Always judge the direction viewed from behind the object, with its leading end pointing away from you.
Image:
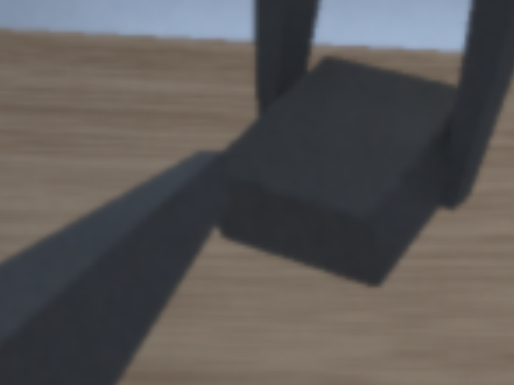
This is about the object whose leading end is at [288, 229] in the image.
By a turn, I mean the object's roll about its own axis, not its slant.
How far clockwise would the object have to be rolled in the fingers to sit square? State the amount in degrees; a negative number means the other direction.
-5
